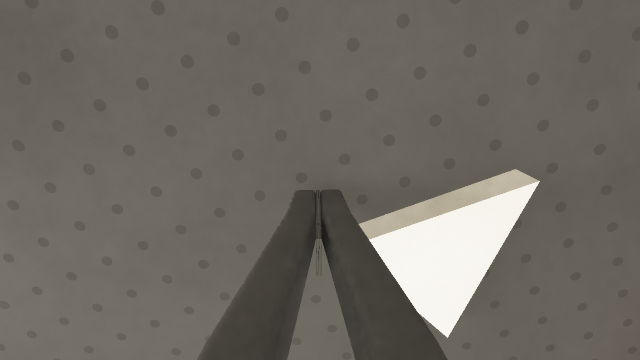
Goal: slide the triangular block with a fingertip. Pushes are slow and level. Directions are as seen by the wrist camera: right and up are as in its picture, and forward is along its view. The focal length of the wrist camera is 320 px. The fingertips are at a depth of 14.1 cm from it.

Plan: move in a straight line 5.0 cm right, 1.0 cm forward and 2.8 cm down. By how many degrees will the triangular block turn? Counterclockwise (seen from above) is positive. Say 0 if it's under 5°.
39

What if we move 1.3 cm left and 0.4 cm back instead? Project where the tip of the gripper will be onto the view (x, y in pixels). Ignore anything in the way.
[286, 205]

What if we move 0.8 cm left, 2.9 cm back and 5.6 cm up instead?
[294, 51]
